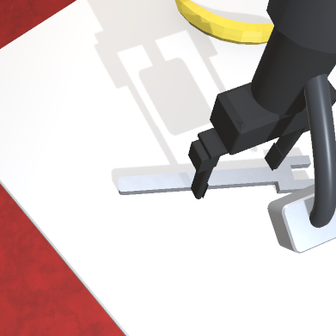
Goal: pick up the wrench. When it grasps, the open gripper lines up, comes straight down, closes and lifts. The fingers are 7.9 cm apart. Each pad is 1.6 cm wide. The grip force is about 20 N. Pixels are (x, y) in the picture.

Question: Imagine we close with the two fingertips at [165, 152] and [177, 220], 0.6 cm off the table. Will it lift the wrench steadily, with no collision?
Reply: Yes
